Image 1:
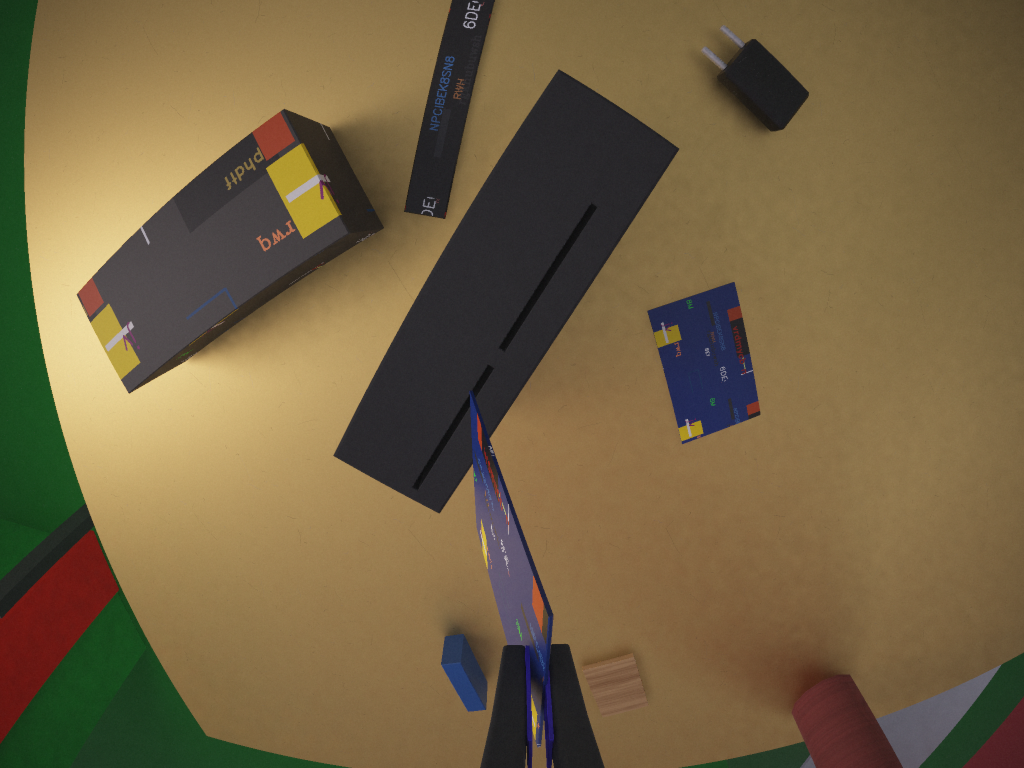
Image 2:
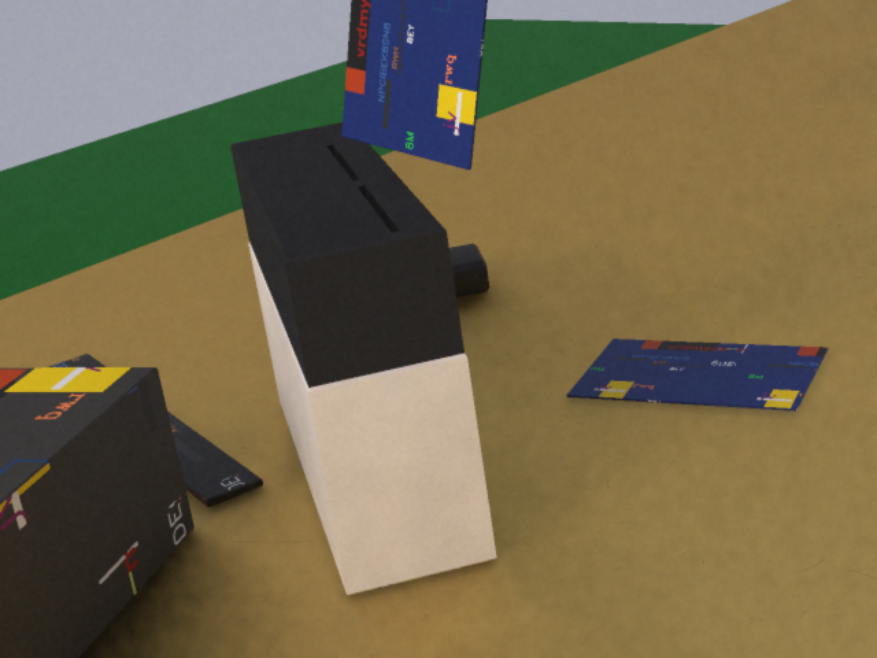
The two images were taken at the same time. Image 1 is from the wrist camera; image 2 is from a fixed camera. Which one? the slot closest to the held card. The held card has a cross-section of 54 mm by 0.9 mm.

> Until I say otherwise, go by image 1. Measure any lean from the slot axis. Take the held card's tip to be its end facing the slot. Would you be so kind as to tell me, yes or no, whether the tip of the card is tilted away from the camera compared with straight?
No
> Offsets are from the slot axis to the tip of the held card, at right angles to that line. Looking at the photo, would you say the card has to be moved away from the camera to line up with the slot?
No
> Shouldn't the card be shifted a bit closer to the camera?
Yes
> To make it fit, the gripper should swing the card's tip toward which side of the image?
Right
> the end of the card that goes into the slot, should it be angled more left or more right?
right
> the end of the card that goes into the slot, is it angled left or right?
left
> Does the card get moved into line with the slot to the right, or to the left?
left
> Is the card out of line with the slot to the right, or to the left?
right
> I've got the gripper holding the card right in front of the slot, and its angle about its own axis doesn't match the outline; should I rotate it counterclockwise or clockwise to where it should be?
Rotate it 32° clockwise.
